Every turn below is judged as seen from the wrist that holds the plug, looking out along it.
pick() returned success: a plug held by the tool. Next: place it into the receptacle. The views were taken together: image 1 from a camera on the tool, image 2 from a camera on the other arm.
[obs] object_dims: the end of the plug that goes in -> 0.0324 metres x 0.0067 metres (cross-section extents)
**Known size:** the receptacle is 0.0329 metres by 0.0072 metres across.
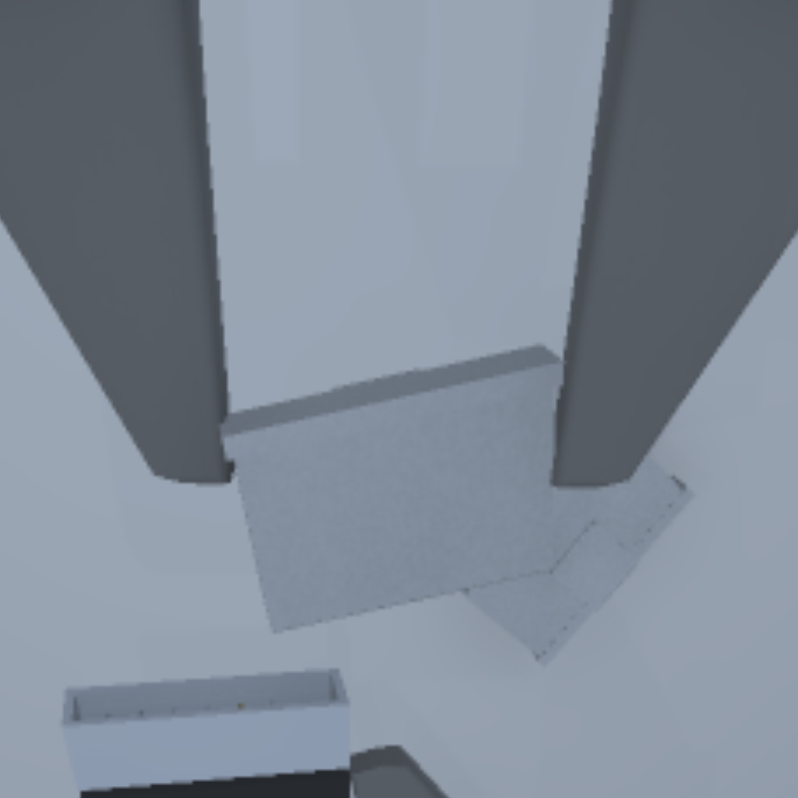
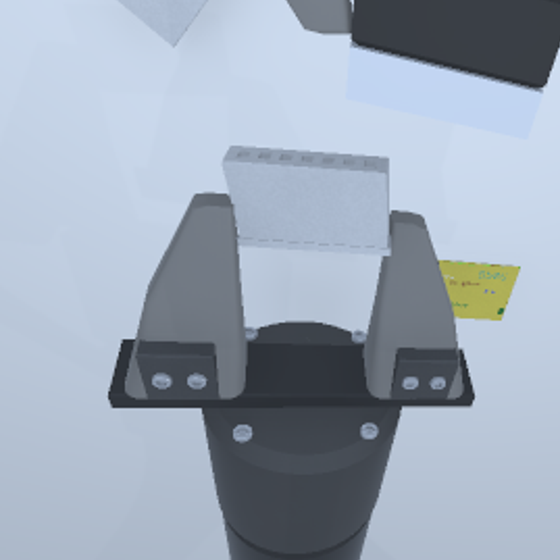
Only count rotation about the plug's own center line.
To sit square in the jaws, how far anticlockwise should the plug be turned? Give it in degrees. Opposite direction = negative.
-11

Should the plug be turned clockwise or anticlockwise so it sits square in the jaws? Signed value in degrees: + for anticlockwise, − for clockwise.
-11

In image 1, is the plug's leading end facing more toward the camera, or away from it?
Away
